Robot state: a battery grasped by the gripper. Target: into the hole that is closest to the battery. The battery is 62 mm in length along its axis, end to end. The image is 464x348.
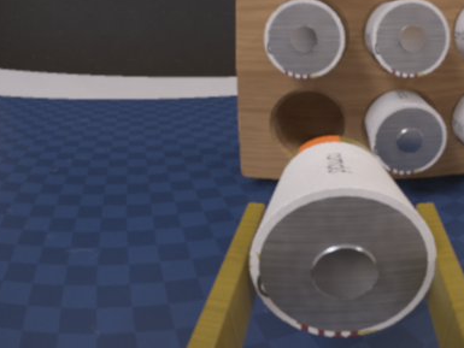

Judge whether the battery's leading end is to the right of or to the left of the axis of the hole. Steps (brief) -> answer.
Tip at (333, 183), hole at (309, 126)
Gap along the axis ≈ 58.4 mm
Pushed straight in, it lands at (333, 130)
Its miss has a component of 25.2 px to the right
Scale that way ≈ 2.1 px/mm
Offset = 25.2 / 2.1 = 12.0 mm
Final answer: right
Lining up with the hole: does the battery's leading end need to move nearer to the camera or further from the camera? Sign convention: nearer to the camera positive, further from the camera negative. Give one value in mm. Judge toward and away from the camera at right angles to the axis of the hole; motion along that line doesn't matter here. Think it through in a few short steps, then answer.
Tip at (333, 183), hole at (309, 126)
Gap along the axis ≈ 58.4 mm
Pushed straight in, it lands at (333, 130)
Its miss has a component of 0.5 px further from the camera
Scale that way ≈ 1.94 px/mm
Offset = 0.5 / 1.94 = 0.3 mm
Final answer: 0.3
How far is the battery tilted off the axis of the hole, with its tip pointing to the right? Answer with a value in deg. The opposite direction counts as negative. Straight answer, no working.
-1
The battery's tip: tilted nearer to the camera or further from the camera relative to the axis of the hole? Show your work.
If it were straight, the battery would be seen about 26° from end-on
It's seen about 16° from end-on
Its tail end leans 26 - 16 = 10° nearer to the camera, so its tip points further from the camera
Final answer: further
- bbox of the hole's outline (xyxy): [273, 92, 344, 159]
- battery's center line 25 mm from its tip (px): (336, 207)
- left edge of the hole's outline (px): (273, 121)
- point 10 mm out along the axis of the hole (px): (307, 133)
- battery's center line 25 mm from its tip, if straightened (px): (332, 222)
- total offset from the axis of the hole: 12.0 mm
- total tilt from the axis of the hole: 11 deg
